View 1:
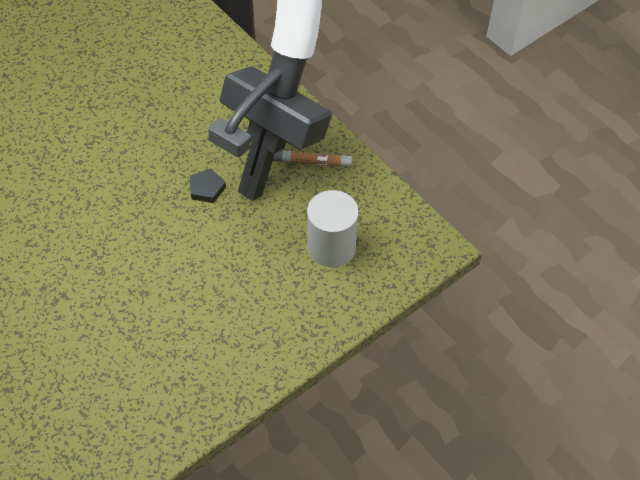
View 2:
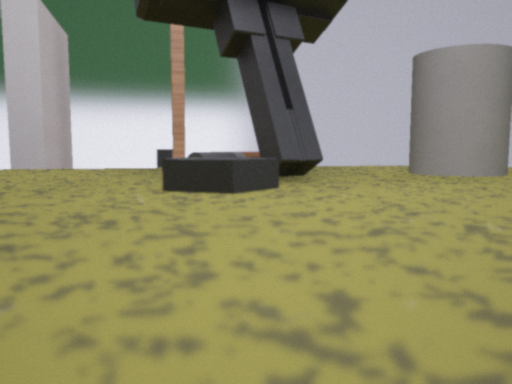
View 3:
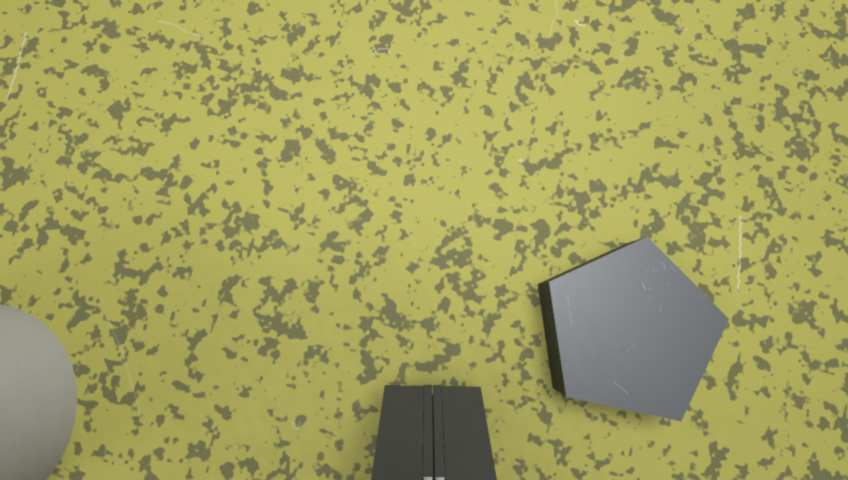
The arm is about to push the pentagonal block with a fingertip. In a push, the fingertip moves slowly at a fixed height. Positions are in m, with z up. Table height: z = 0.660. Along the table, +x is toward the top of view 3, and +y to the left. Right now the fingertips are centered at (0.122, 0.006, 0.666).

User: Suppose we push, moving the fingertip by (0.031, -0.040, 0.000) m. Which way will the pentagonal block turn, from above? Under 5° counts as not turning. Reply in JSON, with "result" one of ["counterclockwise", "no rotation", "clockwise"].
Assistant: {"result": "clockwise"}
